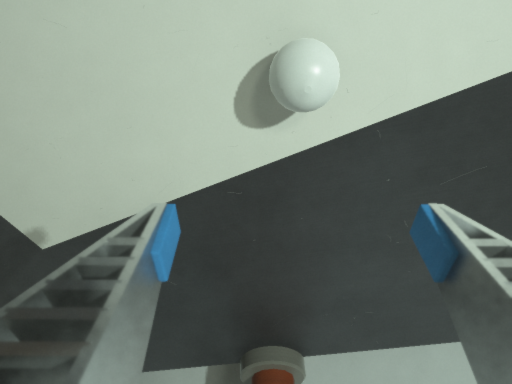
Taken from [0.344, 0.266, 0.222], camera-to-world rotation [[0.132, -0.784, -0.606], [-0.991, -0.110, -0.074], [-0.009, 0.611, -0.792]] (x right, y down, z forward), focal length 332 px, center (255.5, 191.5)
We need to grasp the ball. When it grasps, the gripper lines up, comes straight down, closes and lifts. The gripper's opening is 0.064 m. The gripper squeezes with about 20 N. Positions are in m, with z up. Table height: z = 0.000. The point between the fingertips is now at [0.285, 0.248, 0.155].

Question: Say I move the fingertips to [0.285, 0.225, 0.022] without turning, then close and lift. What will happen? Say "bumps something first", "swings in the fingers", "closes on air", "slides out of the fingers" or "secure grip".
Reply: secure grip

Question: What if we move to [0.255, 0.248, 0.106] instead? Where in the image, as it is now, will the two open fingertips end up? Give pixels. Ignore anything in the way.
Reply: [200, 193] and [345, 194]

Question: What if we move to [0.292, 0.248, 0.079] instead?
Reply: [211, 90] and [357, 89]

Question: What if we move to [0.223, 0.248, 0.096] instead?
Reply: [200, 230] and [323, 230]

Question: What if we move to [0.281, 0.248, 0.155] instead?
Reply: [178, 228] and [407, 228]

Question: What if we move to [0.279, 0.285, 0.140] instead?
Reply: [66, 188] and [272, 188]

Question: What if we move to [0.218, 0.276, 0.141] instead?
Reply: [119, 306] and [271, 307]
